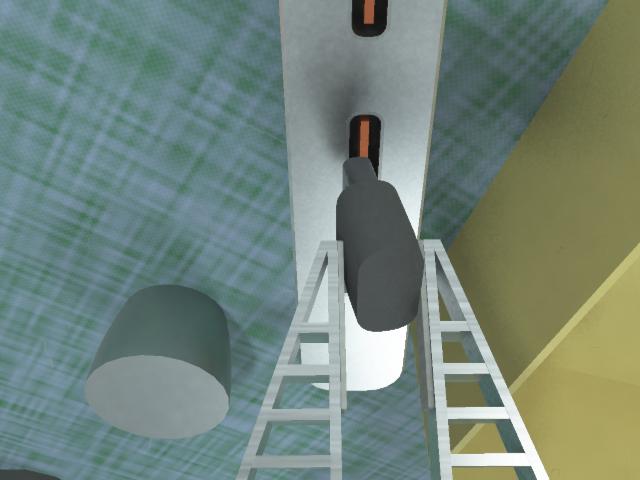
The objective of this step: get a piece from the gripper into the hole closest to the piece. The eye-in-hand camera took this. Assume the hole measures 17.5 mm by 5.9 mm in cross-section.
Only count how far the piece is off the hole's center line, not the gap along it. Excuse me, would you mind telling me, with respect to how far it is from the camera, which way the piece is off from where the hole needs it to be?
Too far from the camera
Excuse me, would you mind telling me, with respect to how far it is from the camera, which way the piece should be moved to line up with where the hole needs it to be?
Nearer the camera
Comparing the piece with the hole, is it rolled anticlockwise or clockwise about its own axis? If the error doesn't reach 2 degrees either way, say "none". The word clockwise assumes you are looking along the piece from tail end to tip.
none
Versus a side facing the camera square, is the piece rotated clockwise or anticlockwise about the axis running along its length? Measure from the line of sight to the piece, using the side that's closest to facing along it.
clockwise
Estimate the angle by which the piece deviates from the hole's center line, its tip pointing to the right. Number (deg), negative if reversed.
-9
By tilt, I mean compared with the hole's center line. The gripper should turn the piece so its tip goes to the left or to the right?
So the tip goes to the right.
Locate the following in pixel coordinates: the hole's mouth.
(364, 153)
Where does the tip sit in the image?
(355, 193)
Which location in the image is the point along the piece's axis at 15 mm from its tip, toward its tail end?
(373, 245)
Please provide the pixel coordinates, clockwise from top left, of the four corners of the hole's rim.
(349, 114), (381, 114), (377, 189), (348, 190)
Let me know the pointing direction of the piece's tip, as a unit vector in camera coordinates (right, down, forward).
[-0.16, -0.64, 0.75]
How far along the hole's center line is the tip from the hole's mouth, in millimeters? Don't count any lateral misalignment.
7.9 mm
